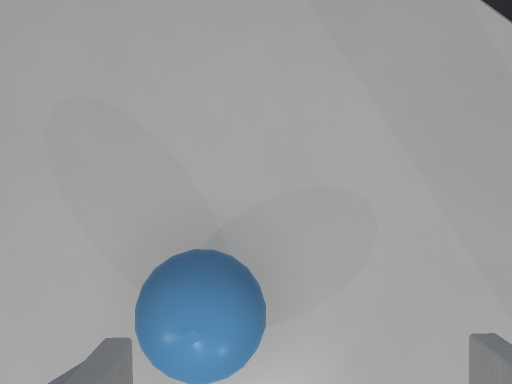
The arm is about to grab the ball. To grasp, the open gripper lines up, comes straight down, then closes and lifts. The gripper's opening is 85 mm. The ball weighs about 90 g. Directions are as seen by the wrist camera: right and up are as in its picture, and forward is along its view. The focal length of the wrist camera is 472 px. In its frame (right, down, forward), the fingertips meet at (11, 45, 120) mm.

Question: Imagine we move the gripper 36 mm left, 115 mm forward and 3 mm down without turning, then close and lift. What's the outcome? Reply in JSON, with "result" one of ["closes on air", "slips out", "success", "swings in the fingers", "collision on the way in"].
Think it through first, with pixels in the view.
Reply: Open fingertips: (121, 290) and (292, 287)
Their height above the table: 38 mm
Way in: clear.
The fingers overlap it by 27 mm from their tips.
Width at the pads: 63 mm
Once gripped, the pads press on it about 20° from head-on.
Weight: about 90 g
Center of mass: (201, 314), 14 mm horizontally from the middle of where it's gripped
The pads can hold that.
Answer: {"result": "success"}

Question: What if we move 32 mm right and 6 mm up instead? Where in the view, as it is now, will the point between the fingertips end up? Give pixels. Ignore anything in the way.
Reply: (427, 346)

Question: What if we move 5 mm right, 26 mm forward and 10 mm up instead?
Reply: (309, 304)
